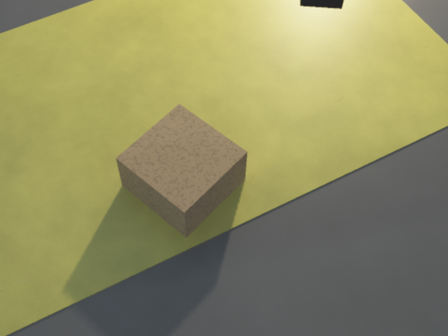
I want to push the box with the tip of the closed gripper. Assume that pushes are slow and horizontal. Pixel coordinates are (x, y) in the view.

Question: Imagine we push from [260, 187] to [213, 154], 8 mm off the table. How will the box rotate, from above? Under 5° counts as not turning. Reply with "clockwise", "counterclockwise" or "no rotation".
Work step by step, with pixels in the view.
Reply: In the view, it goes mostly left.
The center of mass is at [182, 169]. Projected to the push's height, it's at [183, 177].
The push's line passes above the center of mass.
Pushing left, above the center of mass, turns it counterclockwise.
Answer: counterclockwise
